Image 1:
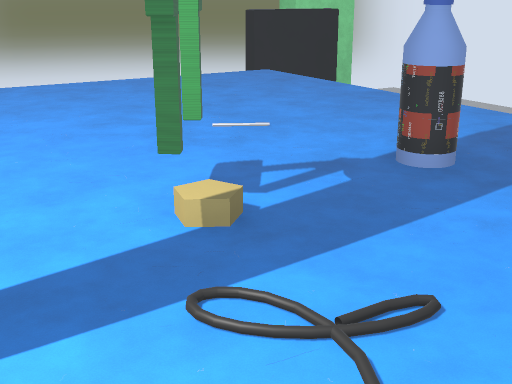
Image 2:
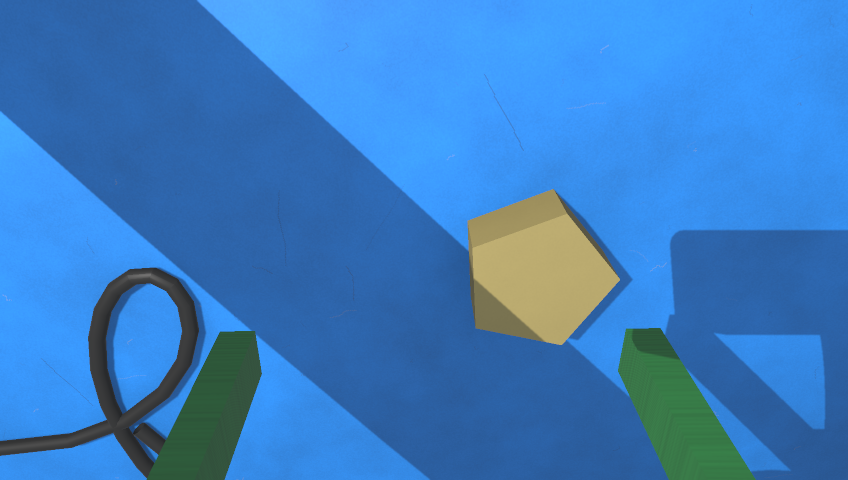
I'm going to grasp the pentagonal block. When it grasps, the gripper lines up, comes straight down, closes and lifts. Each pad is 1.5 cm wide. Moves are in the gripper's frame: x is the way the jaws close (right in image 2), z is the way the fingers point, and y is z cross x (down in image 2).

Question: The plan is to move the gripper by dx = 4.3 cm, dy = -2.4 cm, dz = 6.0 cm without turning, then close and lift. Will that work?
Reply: No
